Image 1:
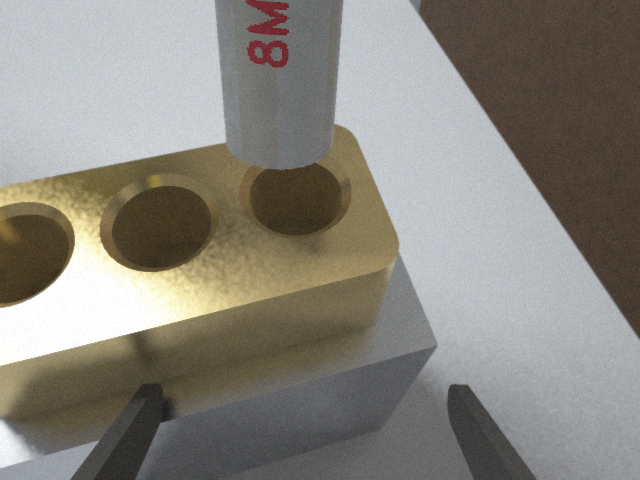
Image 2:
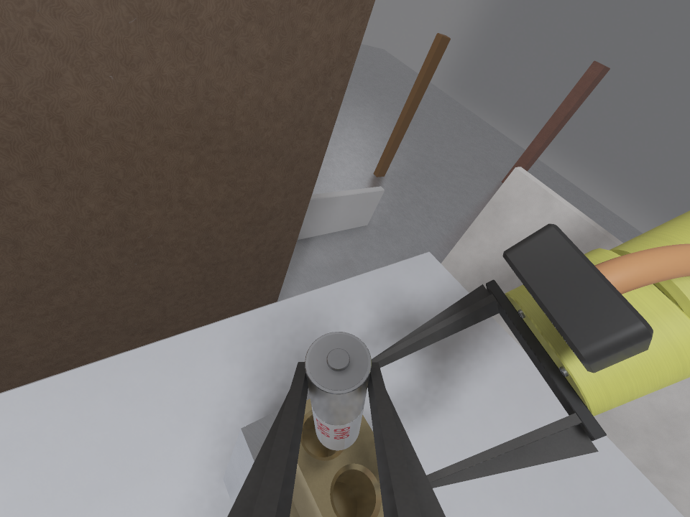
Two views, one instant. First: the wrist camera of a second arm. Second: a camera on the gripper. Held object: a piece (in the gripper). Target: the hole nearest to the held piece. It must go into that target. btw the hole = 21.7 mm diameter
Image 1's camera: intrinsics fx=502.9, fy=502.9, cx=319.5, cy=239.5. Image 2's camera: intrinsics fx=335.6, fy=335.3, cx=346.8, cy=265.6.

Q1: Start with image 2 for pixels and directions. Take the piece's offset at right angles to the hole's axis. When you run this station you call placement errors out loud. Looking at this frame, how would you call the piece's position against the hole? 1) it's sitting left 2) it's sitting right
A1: 2
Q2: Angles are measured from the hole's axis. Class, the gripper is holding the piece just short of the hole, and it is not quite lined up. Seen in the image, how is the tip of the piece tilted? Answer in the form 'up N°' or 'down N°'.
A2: up 4°
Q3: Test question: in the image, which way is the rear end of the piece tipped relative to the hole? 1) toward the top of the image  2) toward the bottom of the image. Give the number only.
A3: 2
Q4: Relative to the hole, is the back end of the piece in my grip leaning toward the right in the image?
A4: No
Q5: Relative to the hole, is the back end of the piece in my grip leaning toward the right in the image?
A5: No
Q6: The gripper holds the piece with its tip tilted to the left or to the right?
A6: The tip is tilted to the right.
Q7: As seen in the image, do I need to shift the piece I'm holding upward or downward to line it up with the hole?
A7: upward
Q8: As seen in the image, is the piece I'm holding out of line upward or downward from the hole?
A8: downward
